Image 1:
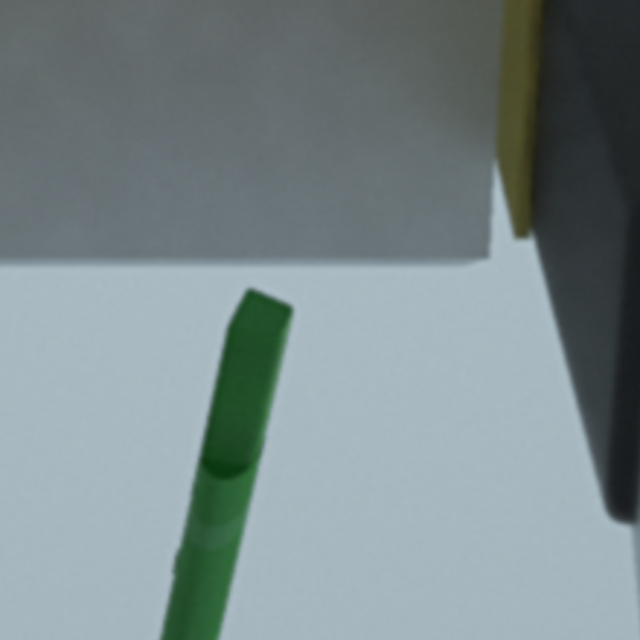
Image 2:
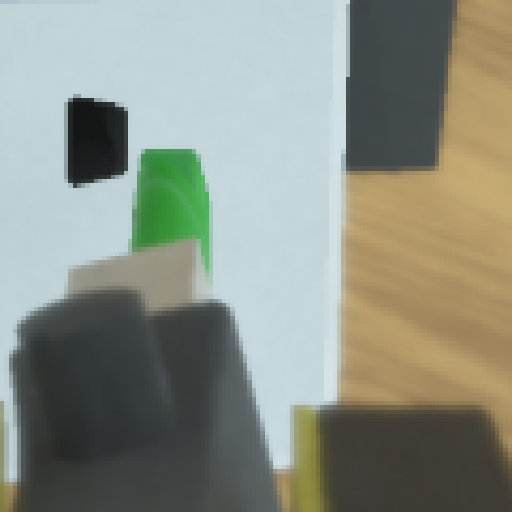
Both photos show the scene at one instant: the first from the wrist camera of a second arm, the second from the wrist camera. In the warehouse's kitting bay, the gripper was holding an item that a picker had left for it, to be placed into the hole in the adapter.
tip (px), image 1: [262, 313]
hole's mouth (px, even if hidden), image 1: [205, 190]
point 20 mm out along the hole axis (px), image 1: [207, 487]
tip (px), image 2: [176, 186]
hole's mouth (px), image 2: [97, 141]
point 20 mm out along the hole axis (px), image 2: [153, 235]
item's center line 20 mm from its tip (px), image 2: [169, 292]
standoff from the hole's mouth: 8.3 mm
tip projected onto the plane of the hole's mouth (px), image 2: [152, 149]
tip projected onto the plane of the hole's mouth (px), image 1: [263, 185]
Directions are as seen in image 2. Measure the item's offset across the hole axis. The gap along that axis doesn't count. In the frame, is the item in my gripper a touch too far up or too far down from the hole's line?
down
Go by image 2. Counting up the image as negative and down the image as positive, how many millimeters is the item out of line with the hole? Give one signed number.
+0.6 mm
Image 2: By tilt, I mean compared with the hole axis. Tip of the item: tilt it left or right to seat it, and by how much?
Left by 10.6°
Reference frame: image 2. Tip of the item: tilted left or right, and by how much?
Right by 10.6°
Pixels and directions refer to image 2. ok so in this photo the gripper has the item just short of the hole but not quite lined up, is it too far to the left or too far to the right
too far to the right
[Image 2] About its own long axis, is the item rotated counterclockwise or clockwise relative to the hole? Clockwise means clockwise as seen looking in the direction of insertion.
counterclockwise
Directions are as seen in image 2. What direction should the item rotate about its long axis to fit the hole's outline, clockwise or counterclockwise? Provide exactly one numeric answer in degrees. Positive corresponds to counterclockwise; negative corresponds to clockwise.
-14.8
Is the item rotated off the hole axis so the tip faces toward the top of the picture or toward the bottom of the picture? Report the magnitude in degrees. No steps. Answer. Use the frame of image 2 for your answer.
0.1 deg up
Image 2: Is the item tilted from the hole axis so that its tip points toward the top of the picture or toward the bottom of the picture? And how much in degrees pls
0.1 deg up
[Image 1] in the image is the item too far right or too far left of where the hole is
too far right
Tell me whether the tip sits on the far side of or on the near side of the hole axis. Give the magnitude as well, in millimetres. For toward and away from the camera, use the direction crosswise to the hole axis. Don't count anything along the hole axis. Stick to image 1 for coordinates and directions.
0.6 mm to the far side
